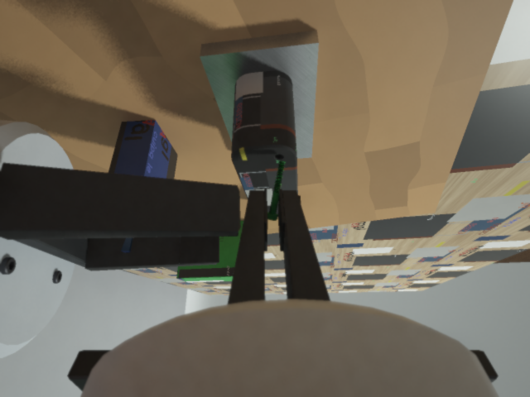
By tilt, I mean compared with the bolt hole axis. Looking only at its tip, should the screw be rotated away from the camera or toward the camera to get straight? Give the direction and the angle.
Away from the camera, 32°
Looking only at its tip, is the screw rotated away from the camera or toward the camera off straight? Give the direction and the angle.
Toward the camera, 32°
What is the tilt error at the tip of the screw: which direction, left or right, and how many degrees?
Right, 12°
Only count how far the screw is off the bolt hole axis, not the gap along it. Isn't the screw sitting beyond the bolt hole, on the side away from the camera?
No
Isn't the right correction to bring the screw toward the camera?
No
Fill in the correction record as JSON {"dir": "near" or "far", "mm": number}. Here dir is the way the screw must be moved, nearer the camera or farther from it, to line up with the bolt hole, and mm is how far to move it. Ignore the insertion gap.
{"dir": "far", "mm": 1.8}
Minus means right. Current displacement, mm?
-1.2 mm
